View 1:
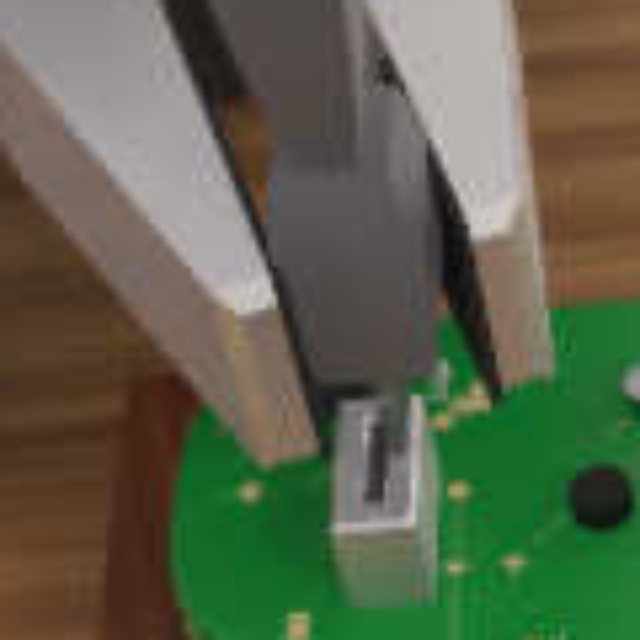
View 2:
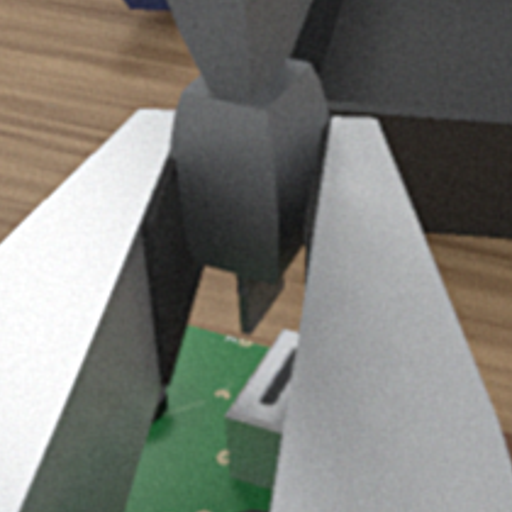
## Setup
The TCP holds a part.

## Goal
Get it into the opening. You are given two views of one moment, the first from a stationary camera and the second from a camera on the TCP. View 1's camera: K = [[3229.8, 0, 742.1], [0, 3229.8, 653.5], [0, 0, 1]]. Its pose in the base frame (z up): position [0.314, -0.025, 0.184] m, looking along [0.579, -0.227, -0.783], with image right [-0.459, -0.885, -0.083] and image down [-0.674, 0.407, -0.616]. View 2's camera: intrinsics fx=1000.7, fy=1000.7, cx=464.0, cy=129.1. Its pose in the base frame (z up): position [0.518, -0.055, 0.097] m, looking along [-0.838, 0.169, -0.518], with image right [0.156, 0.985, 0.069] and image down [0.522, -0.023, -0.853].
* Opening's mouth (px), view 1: (375, 458)
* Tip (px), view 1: (400, 418)
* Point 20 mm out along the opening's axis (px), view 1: (317, 234)
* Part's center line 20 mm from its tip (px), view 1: (343, 176)
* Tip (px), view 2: (263, 309)
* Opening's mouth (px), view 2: (283, 375)
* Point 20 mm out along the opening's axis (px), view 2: (277, 188)
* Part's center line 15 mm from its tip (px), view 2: (254, 169)
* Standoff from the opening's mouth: 5.4 mm
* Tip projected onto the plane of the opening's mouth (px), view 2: (265, 354)
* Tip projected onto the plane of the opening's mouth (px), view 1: (414, 475)
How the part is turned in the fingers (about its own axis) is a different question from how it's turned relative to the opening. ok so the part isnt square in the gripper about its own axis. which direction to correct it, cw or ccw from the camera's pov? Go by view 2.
ccw
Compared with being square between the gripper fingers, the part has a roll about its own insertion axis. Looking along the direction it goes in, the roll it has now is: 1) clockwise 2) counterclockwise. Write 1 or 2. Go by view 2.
1
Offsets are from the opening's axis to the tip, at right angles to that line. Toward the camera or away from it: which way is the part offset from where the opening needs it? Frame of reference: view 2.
Away
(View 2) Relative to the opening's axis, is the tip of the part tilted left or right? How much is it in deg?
1 deg right
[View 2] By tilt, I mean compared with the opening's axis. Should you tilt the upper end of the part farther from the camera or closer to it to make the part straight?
farther
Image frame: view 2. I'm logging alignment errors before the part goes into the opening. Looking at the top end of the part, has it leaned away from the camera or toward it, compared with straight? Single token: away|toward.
toward
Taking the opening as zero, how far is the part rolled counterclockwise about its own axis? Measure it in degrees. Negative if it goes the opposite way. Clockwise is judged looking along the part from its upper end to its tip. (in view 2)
-1
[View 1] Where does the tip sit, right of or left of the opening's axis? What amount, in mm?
2.2 mm right
